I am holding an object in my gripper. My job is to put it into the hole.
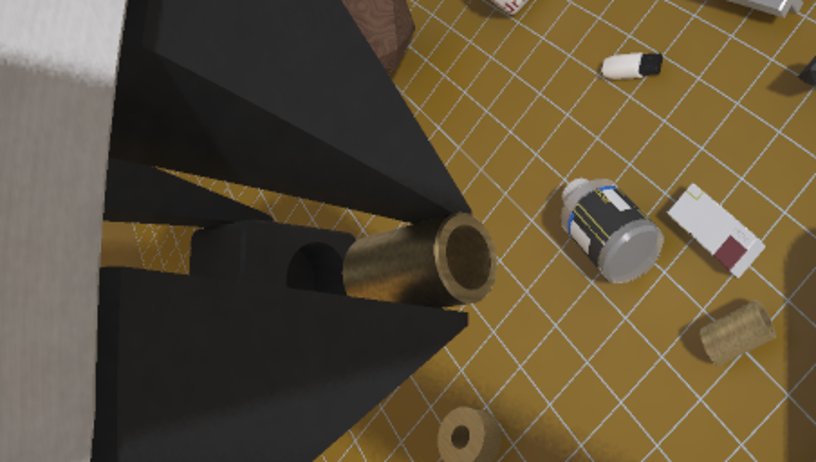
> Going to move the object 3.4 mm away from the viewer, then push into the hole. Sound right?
No. Swing the object's back end 6° toward the bottom of the picture, pivoting on its tip. Then make that move, and slide it straight in.
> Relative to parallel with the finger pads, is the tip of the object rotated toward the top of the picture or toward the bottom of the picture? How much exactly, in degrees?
down, 6°
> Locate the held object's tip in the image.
[374, 276]
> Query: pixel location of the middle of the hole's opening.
[318, 280]
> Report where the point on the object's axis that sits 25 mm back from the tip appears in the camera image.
[452, 260]
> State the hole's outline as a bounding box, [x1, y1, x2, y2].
[286, 241, 347, 319]
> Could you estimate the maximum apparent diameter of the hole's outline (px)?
78 px
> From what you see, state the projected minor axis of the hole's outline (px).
61 px
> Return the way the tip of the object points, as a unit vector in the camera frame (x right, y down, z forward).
[-0.70, 0.09, 0.71]
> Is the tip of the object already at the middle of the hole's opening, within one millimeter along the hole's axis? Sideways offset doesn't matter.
no
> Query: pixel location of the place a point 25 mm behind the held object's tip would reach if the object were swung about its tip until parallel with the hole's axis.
[453, 273]
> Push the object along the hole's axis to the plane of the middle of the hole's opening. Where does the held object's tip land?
[307, 279]
